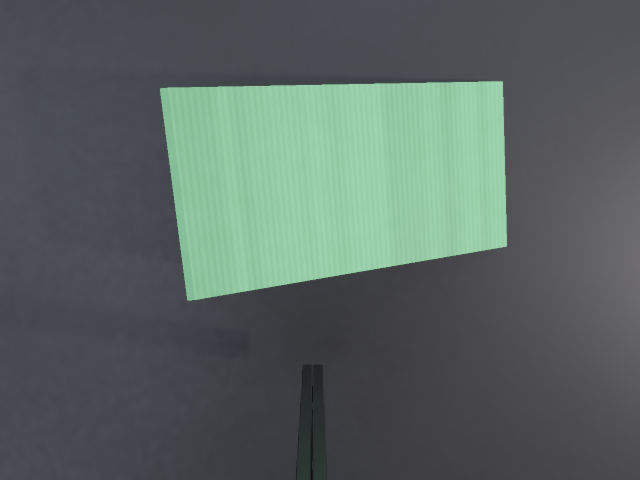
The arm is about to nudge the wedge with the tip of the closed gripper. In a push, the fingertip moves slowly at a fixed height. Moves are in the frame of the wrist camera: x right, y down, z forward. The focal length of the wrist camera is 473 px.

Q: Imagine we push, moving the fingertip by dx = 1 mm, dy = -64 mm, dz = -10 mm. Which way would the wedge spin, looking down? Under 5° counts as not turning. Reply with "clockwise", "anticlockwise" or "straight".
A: straight

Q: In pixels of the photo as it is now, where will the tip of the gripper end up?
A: (315, 173)

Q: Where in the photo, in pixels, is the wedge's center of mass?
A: (312, 183)

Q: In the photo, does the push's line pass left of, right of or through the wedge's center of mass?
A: Through it
